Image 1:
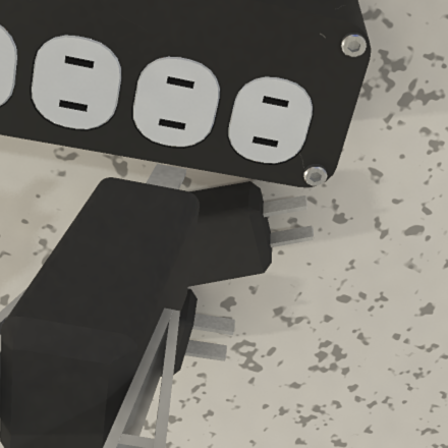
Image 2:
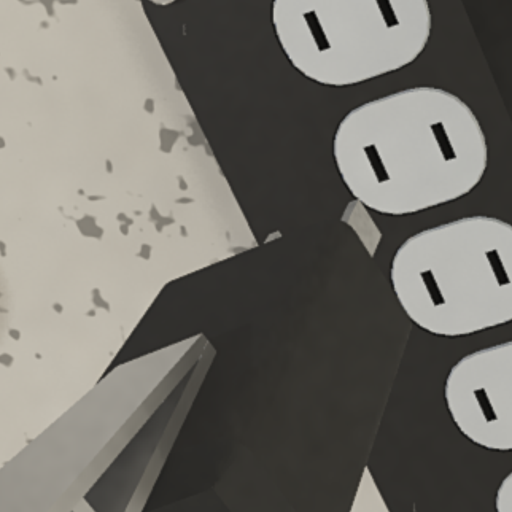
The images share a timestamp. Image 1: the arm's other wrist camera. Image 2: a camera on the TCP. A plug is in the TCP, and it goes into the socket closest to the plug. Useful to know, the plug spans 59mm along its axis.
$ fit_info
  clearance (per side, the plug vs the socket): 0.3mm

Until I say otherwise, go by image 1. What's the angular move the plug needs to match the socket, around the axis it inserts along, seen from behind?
4 degrees clockwise
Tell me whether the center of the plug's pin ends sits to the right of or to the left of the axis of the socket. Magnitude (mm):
right, 3.7 mm
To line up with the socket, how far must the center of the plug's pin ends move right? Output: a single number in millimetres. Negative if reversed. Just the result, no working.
-3.7
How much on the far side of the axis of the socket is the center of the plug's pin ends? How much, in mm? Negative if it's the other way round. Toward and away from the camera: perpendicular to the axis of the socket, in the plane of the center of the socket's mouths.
0.2
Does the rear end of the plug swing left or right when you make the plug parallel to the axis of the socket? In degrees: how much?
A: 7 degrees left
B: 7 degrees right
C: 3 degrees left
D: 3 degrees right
B
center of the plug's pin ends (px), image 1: [168, 193]
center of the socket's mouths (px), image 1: [176, 103]
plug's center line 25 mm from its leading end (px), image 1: [132, 265]
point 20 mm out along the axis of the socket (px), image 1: [165, 141]
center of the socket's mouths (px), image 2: [409, 152]
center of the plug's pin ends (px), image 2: [326, 233]
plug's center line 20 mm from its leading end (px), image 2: [281, 320]
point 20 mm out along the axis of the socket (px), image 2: [376, 198]
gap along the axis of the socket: 40.7 mm
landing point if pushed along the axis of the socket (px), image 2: [403, 133]
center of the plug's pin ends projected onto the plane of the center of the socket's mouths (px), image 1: [190, 107]
